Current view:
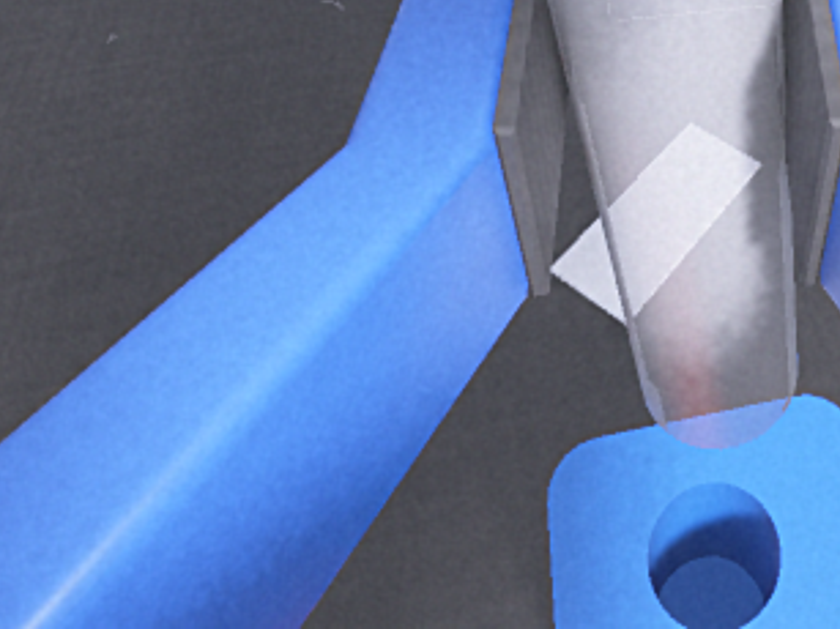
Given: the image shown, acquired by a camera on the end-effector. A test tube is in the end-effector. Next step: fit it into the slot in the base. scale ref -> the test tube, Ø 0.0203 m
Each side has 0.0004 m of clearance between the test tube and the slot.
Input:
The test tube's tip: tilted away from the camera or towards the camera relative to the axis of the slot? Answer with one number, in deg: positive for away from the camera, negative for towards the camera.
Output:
-3
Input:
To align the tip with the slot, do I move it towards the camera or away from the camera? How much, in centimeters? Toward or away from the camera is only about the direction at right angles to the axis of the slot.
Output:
0.76 cm towards
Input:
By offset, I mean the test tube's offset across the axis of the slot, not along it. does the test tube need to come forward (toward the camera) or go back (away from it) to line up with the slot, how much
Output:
forward, 7.6 mm
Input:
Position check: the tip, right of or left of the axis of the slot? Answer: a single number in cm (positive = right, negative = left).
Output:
-0.09
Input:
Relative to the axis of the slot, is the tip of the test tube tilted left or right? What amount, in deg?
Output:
6° right
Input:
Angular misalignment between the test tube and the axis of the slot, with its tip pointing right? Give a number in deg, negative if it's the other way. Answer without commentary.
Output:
6
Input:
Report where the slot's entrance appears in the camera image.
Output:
(714, 554)
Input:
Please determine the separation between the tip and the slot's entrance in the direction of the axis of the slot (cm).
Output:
4.57
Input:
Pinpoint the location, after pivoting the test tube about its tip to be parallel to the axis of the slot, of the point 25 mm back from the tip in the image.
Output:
(725, 271)
